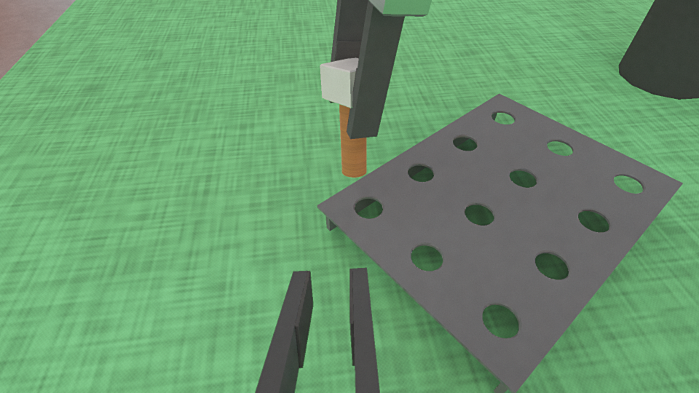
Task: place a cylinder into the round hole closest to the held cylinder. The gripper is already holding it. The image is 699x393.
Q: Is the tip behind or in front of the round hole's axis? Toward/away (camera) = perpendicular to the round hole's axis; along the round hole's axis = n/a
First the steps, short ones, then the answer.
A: Tip at (354, 171), round hole at (368, 206)
Gap along the axis ≈ 17.6 mm
Pushed straight in, it lands at (354, 196)
Its miss has a component of 10.5 px away from the viewer
Scale that way ≈ 1.45 px/mm
Offset = 10.5 / 1.45 = 7.2 mm
=> behind

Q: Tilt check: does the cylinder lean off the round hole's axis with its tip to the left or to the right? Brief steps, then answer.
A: Tip at (354, 171)
50 mm back along its center line: (351, 65)
If it were straight, that would be at (355, 78)
The difference has a component of 4.4 px to the left
At about 2.49 px/mm, that's 4.4 / 2.49 = 1.8 mm
Its upper end leans asin(1.8 / 50) = 2° that way, so its tip points to the right
=> right

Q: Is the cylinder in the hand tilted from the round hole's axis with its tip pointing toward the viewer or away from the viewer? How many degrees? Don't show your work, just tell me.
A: toward, 16°

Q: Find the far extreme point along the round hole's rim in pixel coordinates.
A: (368, 196)

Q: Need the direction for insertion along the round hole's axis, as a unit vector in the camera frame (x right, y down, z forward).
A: [0.00, 0.67, 0.74]

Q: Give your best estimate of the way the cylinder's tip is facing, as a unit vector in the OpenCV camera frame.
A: [0.03, 0.85, 0.52]
